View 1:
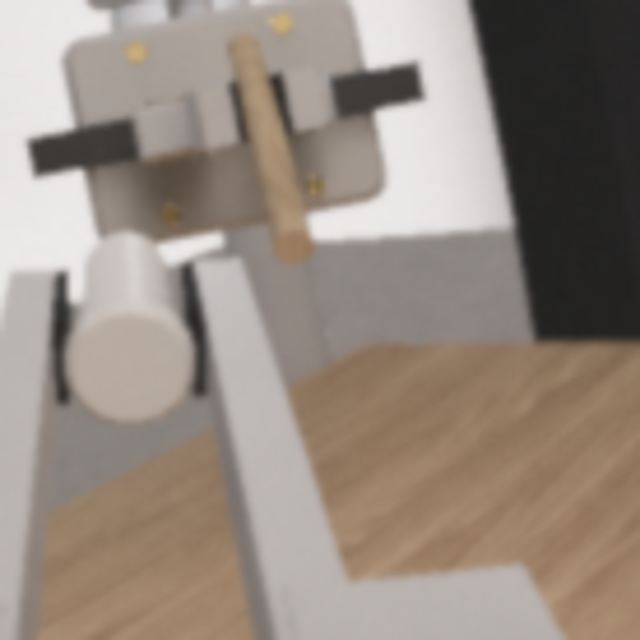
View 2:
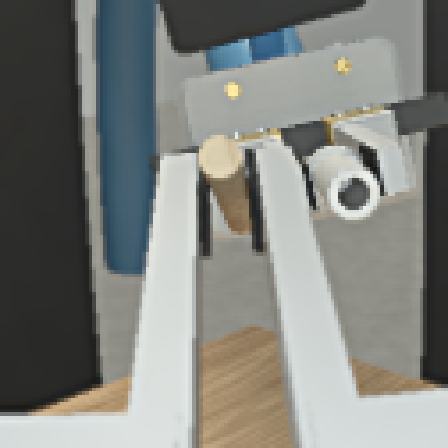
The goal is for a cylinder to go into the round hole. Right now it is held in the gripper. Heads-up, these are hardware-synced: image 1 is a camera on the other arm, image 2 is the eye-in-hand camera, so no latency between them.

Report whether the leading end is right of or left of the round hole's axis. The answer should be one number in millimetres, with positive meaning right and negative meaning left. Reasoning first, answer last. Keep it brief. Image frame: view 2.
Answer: Leading end at (240, 219), round hole at (353, 194)
Gap along the axis ≈ 4.2 mm
Pushed straight in, it lands at (240, 215)
Its miss has a component of 113.4 px left
Scale that way ≈ 5.4 px/mm
Offset = 113.4 / 5.4 = 21.0 mm
Answer: -21.0
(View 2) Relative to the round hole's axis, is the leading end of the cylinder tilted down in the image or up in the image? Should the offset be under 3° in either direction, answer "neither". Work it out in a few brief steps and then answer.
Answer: Leading end at (240, 219)
50 mm back along its center line: (224, 169)
If it were straight, that would be at (248, 279)
The difference has a component of 107.4 px up in the image
At about 7.5 px/mm, that's 107.4 / 7.5 = 14.3 mm
Its back end leans asin(14.3 / 50) = 17° that way, so its leading end points down in the image
Answer: Down
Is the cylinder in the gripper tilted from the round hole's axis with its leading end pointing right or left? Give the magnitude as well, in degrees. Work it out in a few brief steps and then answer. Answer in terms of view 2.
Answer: Leading end at (240, 219)
50 mm back along its center line: (224, 169)
If it were straight, that would be at (248, 279)
The difference has a component of 24.4 px left
At about 7.64 px/mm, that's 24.4 / 7.64 = 3.2 mm
Its back end leans asin(3.2 / 50) = 4° that way, so its leading end points right
Answer: 4° right
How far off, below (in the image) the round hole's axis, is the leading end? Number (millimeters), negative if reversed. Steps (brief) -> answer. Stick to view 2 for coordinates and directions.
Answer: Leading end at (240, 219), round hole at (353, 194)
Gap along the axis ≈ 4.2 mm
Pushed straight in, it lands at (240, 215)
Its miss has a component of 20.7 px down in the image
Scale that way ≈ 5.34 px/mm
Offset = 20.7 / 5.34 = 3.9 mm
Answer: 3.9
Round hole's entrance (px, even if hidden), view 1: (125, 271)
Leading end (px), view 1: (294, 247)
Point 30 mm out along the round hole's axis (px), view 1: (121, 207)
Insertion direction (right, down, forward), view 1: [0.02, 0.22, -0.98]
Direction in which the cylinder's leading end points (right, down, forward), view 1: [0.03, 0.50, -0.87]
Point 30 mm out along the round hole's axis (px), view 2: (379, 219)
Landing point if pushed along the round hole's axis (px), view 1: (299, 256)
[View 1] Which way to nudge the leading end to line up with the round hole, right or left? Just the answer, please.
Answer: Left
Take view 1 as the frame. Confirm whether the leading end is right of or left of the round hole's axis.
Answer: Right
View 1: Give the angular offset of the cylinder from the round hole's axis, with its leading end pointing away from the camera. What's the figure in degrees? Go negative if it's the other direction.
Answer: 17
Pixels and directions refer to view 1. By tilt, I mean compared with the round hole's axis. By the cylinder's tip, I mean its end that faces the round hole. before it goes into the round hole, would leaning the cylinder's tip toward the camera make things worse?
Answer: no
